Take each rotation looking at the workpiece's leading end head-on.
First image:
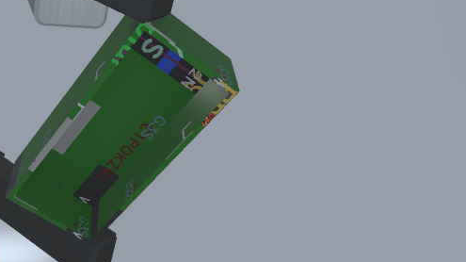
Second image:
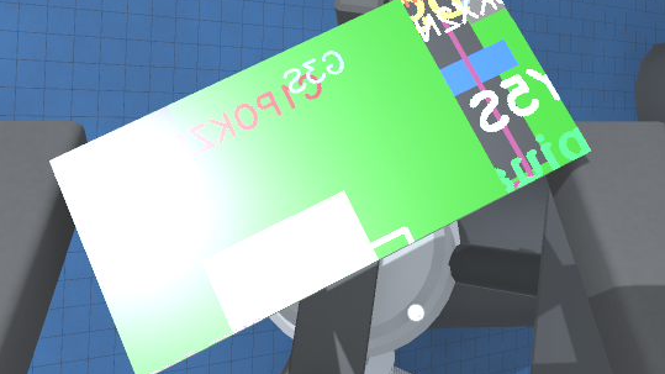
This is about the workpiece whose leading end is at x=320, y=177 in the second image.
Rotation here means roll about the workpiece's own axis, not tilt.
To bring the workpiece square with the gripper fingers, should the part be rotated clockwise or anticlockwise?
anticlockwise

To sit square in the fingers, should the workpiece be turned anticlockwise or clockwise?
anticlockwise
